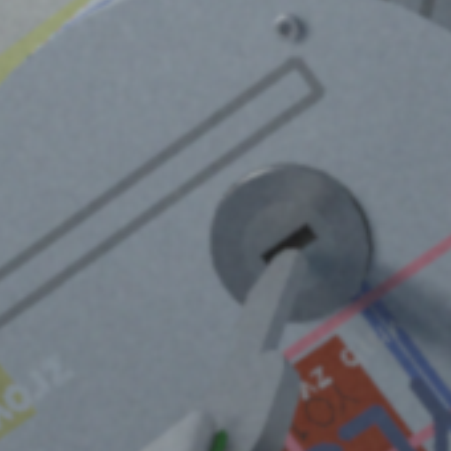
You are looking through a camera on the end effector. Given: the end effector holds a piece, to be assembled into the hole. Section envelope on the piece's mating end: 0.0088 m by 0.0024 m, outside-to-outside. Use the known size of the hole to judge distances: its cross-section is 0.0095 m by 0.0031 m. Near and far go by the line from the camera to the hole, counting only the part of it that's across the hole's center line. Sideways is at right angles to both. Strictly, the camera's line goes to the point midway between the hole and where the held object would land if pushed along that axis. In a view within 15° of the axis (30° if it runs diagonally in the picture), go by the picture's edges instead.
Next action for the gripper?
It's lined up and straight, so push it straight in.

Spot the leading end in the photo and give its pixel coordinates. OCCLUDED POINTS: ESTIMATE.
(285, 259)

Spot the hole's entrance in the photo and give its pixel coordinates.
(289, 246)

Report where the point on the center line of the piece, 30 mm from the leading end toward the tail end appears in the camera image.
(224, 413)

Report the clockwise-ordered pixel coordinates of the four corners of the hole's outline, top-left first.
(259, 255), (306, 222), (318, 237), (271, 271)

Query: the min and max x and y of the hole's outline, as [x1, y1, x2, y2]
[259, 222, 318, 271]

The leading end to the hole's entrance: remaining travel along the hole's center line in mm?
3.2 mm

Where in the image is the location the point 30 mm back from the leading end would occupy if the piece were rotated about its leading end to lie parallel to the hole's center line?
(225, 415)

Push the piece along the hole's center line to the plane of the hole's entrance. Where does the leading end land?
(290, 246)
